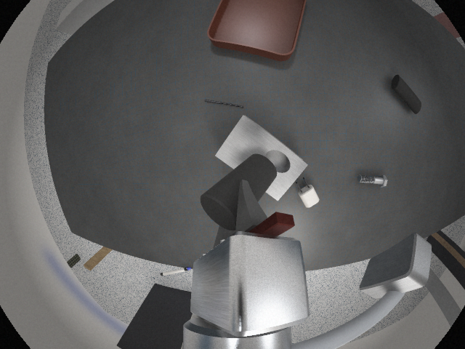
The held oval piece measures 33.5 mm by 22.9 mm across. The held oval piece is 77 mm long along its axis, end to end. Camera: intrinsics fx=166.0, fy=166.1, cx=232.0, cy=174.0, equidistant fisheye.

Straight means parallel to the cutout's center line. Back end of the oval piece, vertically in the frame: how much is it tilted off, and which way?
13°, down
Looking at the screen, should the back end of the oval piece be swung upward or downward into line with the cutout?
upward
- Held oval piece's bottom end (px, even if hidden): x=263, y=166
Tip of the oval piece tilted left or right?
Right
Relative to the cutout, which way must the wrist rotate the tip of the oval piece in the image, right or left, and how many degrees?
Left, 24 degrees
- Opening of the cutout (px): x=278, y=161
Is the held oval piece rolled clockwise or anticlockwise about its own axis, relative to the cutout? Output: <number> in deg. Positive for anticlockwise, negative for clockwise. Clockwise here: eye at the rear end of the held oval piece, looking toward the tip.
0
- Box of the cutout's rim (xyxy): [265, 149, 290, 172]
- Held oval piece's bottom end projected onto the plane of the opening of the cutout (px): x=262, y=160
